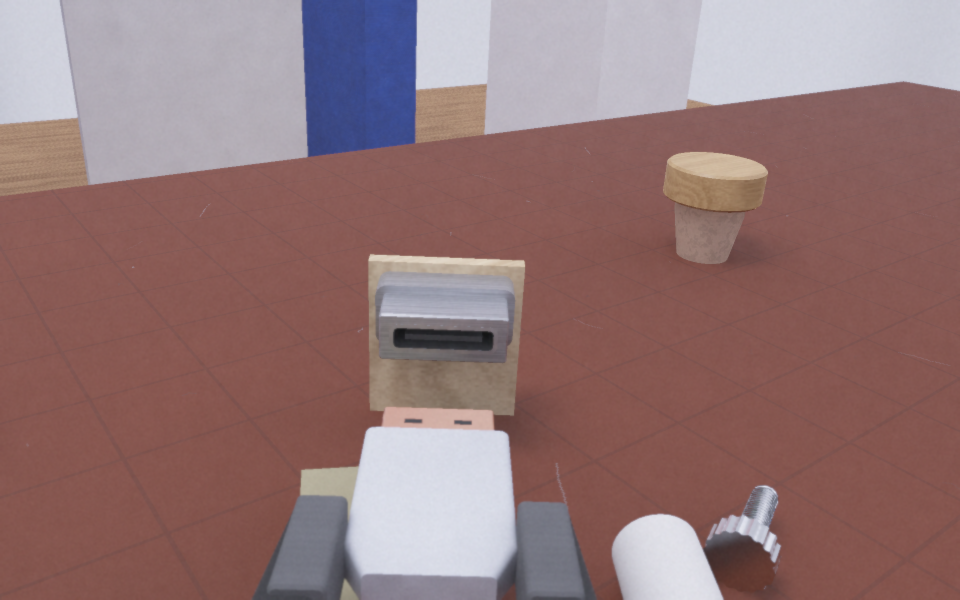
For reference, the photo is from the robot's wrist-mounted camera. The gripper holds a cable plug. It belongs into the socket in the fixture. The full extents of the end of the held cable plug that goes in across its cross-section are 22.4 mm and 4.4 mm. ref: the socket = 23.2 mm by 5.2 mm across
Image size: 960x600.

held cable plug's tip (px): (438, 417)
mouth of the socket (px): (443, 339)
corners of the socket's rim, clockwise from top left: (393, 327), (494, 331), (492, 351), (393, 347)
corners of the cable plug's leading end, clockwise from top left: (384, 406), (493, 409), (492, 427), (384, 424)
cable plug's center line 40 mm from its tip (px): (431, 553)
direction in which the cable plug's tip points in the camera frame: [-0.02, -0.42, 0.91]
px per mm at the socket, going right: 4.3
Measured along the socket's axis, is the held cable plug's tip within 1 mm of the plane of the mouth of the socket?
no
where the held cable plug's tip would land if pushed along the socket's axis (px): (442, 358)
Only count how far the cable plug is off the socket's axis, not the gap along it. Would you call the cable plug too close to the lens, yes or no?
No
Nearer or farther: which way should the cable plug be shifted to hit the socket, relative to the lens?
Nearer
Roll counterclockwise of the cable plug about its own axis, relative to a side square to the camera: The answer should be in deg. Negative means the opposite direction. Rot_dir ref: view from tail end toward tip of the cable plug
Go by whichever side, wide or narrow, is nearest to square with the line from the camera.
1
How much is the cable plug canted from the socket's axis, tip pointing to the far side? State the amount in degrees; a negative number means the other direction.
0
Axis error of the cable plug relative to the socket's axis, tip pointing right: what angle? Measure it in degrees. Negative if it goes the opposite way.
0
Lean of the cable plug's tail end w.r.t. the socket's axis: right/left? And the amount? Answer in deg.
0°
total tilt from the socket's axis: 0°
